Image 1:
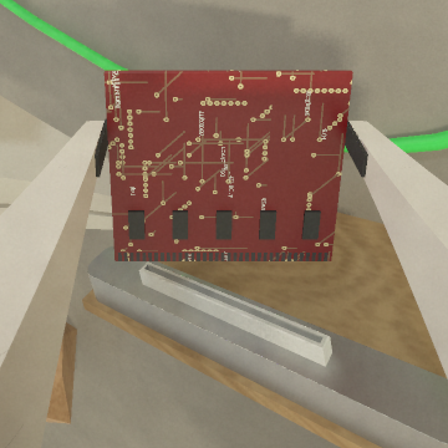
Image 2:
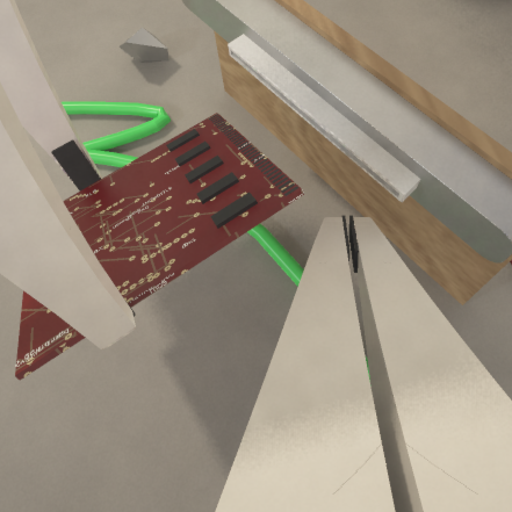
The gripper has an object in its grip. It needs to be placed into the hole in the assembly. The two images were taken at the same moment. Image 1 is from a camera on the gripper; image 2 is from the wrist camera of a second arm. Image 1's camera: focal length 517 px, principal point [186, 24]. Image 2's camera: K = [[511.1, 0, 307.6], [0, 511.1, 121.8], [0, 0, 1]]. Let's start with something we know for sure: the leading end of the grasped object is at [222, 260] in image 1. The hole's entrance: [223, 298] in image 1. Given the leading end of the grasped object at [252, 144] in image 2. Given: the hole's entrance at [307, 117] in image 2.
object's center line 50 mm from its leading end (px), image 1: [226, 128]
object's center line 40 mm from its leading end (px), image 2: [127, 220]
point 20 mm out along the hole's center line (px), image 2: [258, 157]
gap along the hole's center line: 18.7 mm
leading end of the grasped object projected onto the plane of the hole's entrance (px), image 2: [298, 109]
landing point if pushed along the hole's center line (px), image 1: [232, 303]
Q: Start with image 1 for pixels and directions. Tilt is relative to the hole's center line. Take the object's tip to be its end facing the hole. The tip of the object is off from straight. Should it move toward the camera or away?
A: toward
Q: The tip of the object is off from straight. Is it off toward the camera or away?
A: away
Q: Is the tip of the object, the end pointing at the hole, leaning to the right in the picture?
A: No
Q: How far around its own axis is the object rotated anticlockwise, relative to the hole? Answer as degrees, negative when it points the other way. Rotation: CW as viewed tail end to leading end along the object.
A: 36
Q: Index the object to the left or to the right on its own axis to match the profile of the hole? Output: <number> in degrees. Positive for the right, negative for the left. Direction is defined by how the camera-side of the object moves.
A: -36
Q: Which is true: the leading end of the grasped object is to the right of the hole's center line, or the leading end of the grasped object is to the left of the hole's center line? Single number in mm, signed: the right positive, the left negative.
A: 2.9
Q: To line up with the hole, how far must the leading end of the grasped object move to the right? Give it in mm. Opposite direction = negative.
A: -2.9
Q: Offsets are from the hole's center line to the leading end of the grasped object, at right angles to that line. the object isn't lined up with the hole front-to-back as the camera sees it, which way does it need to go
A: back, away from the camera
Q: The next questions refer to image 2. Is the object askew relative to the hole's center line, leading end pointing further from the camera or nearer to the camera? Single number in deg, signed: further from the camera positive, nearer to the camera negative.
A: -9
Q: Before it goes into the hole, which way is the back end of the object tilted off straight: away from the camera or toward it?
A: The back end is tilted 9° away from the camera.
